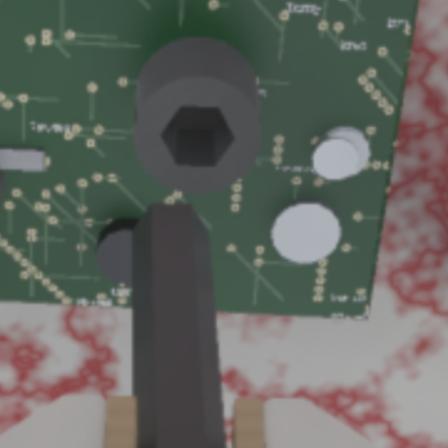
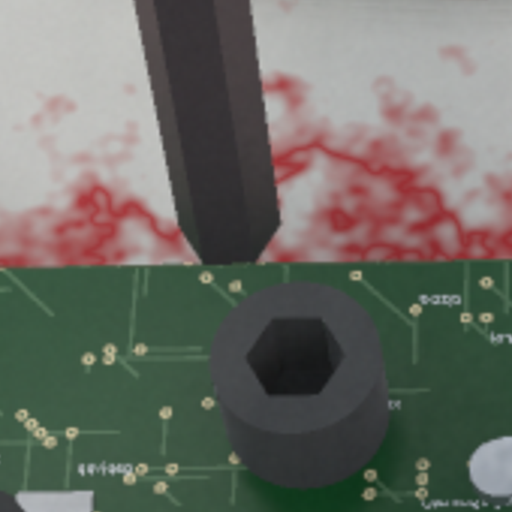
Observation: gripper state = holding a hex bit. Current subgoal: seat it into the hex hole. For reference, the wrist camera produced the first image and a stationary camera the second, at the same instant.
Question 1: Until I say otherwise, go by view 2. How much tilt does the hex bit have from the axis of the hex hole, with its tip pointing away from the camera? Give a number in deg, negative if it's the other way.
-0.7
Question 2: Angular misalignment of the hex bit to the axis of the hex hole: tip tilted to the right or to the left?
Left
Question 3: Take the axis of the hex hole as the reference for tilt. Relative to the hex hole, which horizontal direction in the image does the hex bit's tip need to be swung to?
Right
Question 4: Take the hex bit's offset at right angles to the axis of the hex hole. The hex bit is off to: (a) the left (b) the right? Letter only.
a
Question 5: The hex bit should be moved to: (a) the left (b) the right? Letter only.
b
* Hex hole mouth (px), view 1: (197, 136)
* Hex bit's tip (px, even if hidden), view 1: (170, 230)
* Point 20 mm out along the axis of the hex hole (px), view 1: (198, 238)
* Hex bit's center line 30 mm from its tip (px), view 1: (178, 425)
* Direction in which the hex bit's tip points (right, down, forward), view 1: [-0.02, -0.62, 0.79]
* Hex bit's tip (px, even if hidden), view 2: (230, 229)
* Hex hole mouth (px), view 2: (295, 356)
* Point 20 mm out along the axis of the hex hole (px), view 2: (266, 219)
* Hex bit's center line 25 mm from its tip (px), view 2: (194, 15)
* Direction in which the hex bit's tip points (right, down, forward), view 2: [-0.02, 0.53, 0.85]
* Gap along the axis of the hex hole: 19 mm
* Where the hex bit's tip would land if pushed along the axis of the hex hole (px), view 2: (260, 357)
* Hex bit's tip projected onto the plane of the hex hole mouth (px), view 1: (171, 135)
